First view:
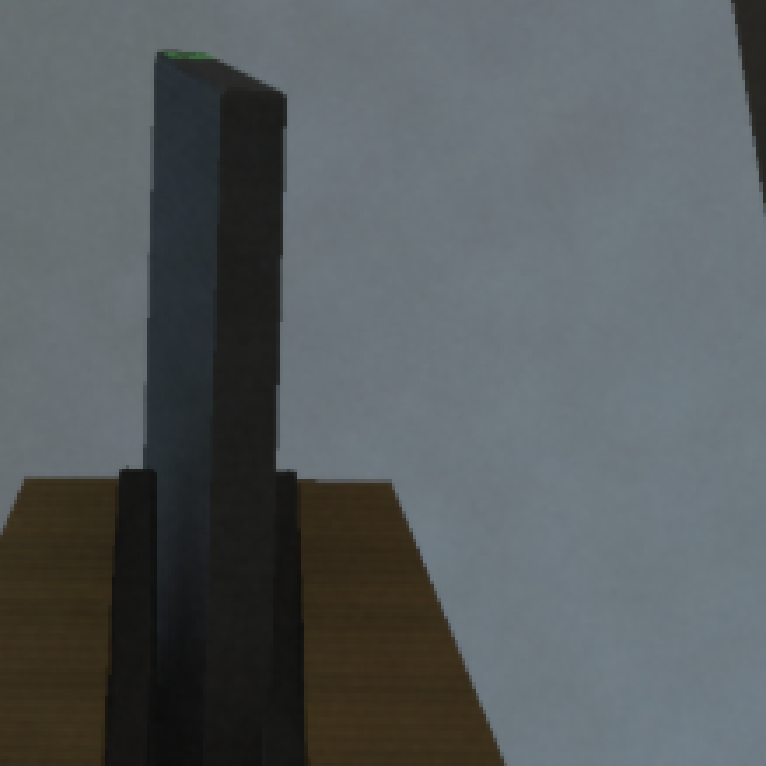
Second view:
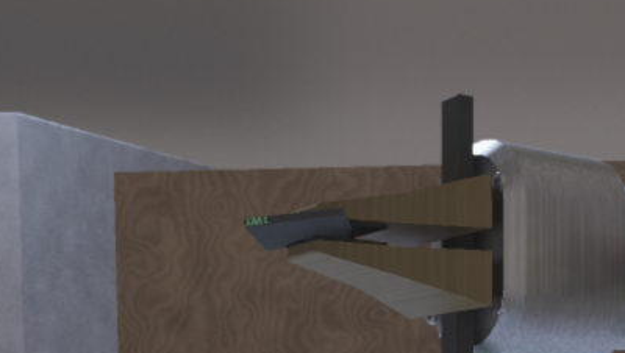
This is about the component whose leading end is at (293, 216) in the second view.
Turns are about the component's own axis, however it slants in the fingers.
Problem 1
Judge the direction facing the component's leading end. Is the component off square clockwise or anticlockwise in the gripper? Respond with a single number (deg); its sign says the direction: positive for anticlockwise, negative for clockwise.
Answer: 6.4
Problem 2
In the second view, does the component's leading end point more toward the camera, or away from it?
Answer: toward
